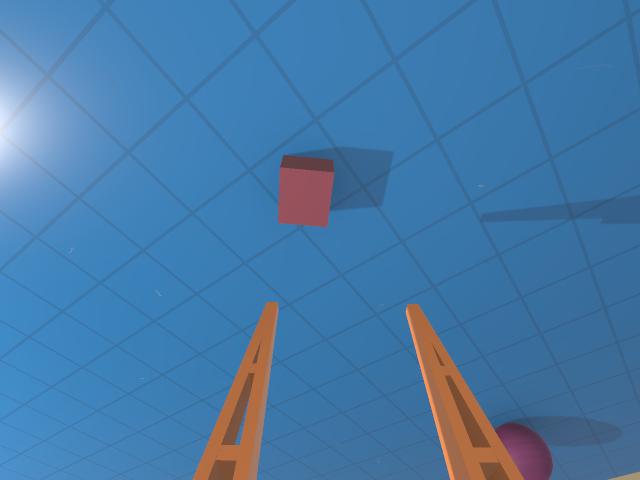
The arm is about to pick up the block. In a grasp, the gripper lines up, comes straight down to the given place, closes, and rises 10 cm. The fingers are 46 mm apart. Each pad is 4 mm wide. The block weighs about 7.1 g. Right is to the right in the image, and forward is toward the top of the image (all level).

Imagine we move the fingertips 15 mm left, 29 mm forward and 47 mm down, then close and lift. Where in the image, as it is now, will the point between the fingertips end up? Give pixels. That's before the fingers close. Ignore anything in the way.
(303, 180)

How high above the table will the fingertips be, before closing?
4 mm

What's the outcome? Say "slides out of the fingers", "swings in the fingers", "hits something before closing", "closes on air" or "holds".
holds
